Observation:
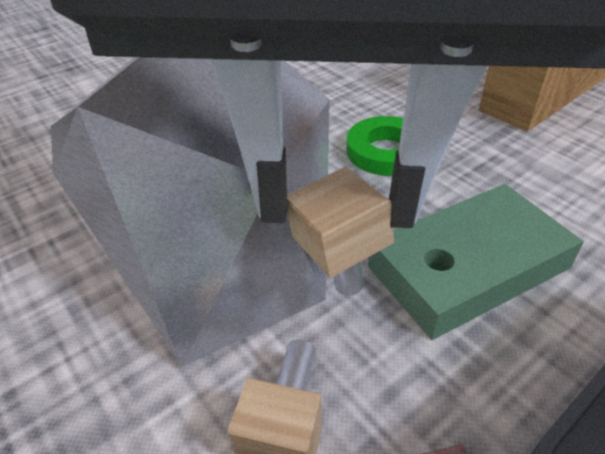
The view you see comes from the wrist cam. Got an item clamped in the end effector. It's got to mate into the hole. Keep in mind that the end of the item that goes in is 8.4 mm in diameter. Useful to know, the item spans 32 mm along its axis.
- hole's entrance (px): (439, 259)
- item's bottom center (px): (349, 284)
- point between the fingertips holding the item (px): (336, 217)
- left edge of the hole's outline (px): (424, 257)
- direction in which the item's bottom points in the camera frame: [0.17, 0.74, 0.65]
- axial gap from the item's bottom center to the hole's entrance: 9.5 mm
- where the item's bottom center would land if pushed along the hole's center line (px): (348, 304)

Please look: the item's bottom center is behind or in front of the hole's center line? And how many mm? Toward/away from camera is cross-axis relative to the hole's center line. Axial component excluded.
24.2 mm in front

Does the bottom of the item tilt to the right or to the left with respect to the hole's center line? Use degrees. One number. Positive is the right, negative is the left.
+8

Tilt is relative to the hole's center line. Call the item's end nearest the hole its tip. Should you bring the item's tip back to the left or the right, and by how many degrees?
The left, 8°

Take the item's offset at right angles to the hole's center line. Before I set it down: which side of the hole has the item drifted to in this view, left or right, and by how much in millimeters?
Left, 25.6 millimeters
